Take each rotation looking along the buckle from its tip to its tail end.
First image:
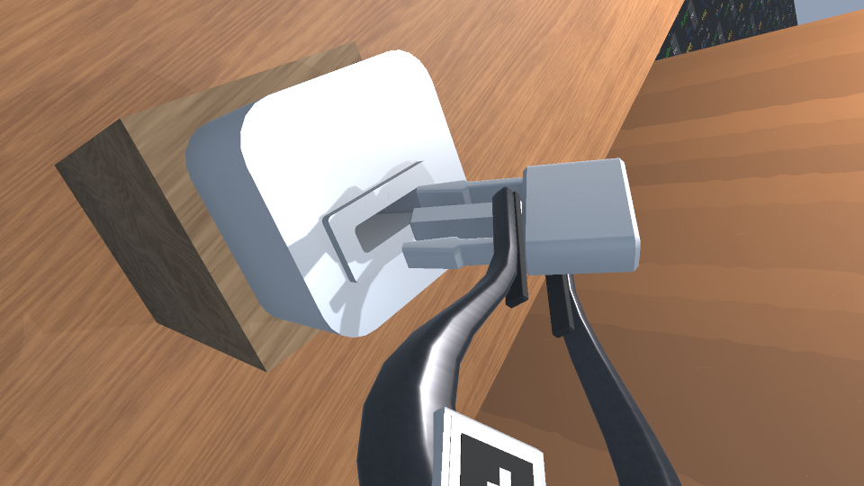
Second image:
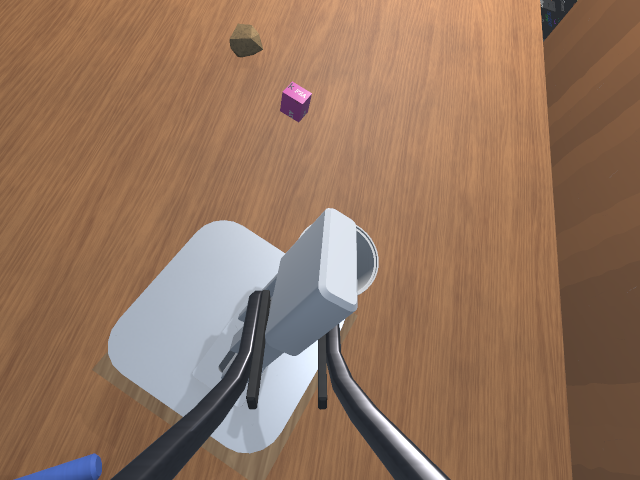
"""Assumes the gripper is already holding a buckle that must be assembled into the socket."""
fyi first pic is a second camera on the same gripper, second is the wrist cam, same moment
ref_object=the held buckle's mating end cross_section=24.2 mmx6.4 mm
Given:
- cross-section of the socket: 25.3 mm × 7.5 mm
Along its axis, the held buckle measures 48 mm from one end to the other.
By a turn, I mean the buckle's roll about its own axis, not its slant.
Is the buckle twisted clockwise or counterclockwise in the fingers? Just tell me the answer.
counterclockwise
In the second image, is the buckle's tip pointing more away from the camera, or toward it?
away
